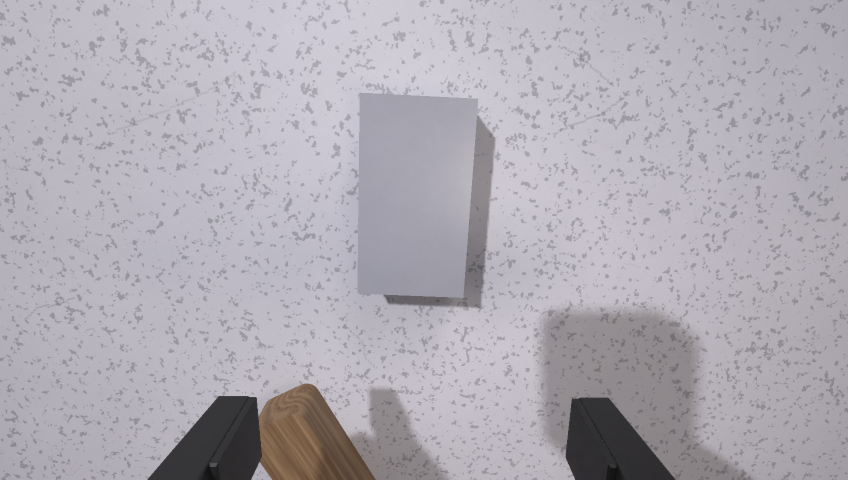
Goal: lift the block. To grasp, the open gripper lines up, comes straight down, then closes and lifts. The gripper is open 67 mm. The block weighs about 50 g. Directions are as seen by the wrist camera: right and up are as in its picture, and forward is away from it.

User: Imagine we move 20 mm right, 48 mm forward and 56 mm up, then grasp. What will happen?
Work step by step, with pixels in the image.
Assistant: Open fingertips: [374, 192] and [581, 195]
Their height above the table: 17 mm
Way in: a finger hits the block at [368, 221].
Answer: A finger hits the block on the way in.
